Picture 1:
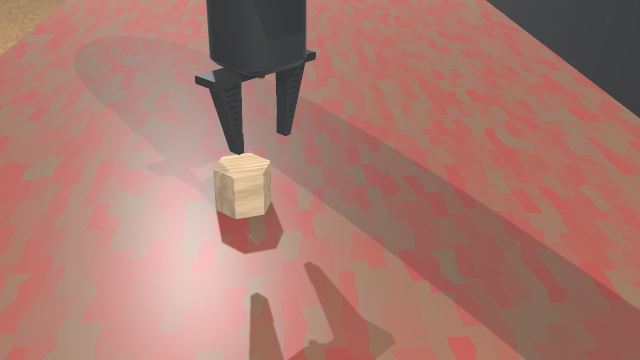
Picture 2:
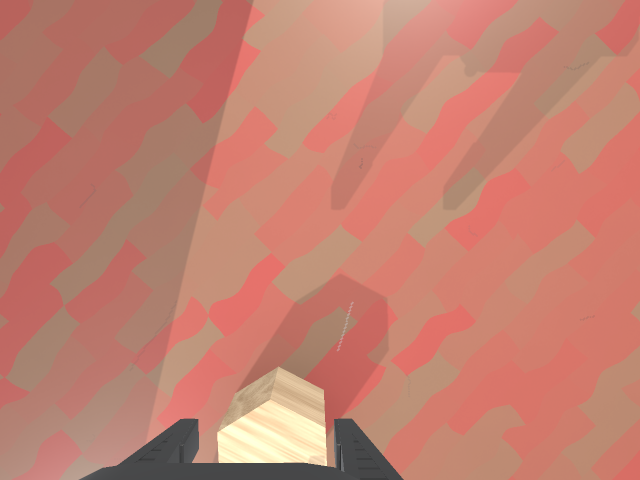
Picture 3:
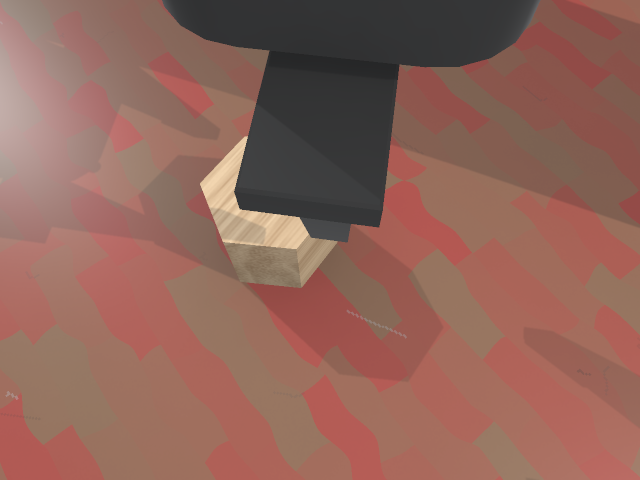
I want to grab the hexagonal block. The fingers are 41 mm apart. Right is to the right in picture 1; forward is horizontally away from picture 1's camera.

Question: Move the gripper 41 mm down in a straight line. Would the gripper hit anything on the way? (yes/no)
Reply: no
